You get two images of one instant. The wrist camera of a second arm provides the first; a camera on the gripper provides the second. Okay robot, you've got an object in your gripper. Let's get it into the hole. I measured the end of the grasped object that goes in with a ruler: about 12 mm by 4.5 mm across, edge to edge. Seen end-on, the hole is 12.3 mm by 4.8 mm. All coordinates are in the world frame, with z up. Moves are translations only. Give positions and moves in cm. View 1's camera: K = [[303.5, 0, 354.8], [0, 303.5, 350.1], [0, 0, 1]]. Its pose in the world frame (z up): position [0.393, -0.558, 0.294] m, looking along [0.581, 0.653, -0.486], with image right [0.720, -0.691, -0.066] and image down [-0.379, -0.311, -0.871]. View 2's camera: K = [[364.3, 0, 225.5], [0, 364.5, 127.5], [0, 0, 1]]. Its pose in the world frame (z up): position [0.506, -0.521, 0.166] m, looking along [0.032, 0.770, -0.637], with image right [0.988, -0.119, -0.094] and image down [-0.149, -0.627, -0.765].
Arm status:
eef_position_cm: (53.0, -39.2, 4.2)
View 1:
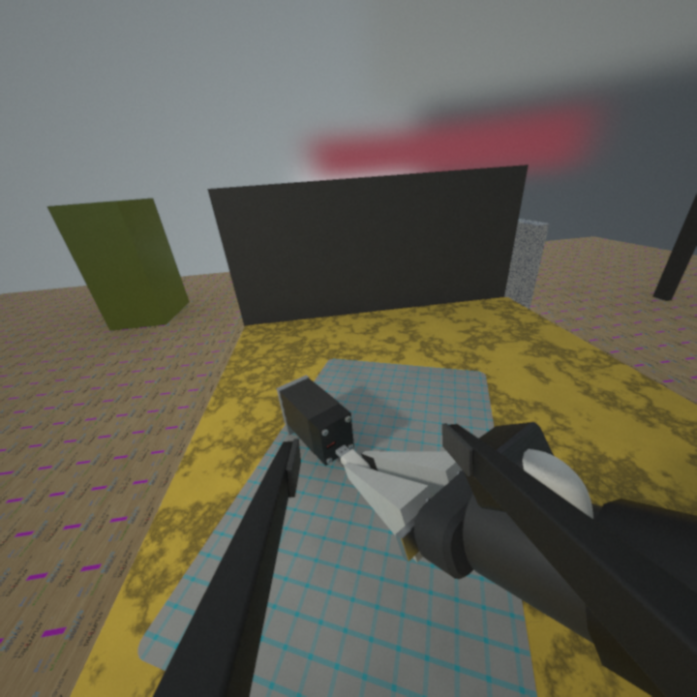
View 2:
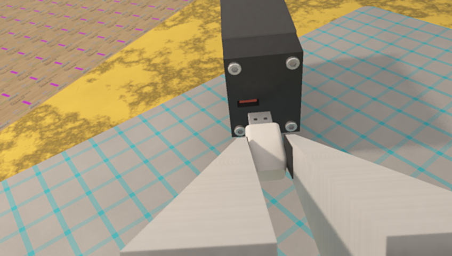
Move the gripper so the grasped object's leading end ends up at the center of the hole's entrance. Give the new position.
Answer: (52.6, -38.3, 4.4)
